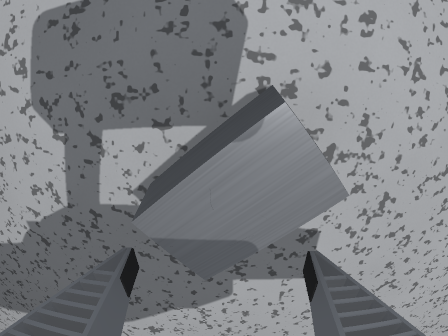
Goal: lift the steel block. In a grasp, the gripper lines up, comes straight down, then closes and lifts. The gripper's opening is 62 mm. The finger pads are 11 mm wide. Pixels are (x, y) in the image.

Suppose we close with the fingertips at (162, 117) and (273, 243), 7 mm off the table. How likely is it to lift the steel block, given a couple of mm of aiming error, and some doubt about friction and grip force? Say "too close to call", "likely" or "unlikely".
likely
